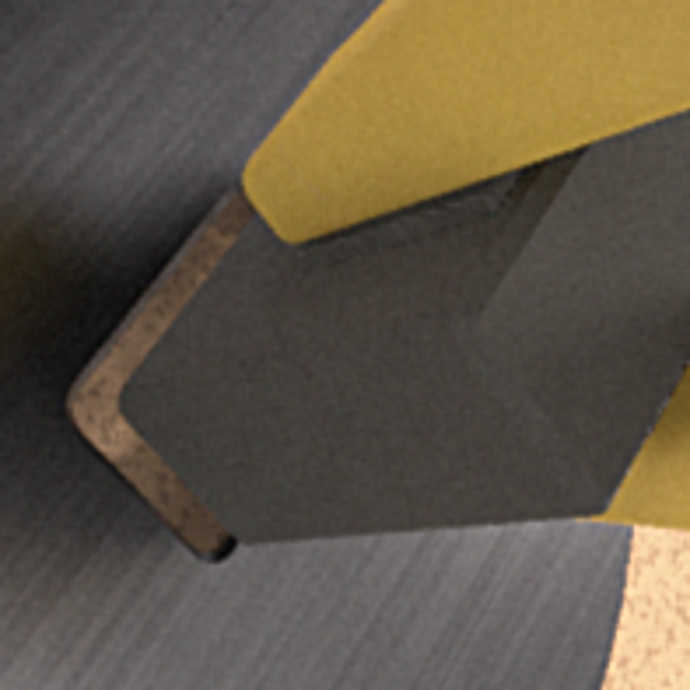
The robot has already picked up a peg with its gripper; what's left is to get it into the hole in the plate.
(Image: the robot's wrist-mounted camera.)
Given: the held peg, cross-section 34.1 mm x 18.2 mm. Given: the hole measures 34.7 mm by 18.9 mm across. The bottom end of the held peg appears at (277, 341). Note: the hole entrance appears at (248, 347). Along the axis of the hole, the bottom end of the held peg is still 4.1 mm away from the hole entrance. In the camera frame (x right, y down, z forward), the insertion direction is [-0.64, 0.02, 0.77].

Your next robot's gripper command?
It's lined up and straight, so guide it straight in.
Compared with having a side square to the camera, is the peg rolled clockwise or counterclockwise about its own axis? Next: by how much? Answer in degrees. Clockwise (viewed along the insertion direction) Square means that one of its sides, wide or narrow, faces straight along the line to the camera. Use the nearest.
32° counterclockwise
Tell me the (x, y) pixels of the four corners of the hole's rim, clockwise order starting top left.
(280, 141), (398, 295), (214, 563), (68, 410)
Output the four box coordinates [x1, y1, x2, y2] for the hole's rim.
[68, 141, 398, 563]
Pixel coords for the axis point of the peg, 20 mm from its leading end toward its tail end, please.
(438, 299)
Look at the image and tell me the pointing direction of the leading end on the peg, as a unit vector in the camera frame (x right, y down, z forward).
[-0.64, 0.02, 0.77]
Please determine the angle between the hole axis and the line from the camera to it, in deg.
38
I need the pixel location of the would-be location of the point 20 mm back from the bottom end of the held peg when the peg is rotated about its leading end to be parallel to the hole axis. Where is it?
(438, 300)
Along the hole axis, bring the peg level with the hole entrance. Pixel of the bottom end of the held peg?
(249, 348)
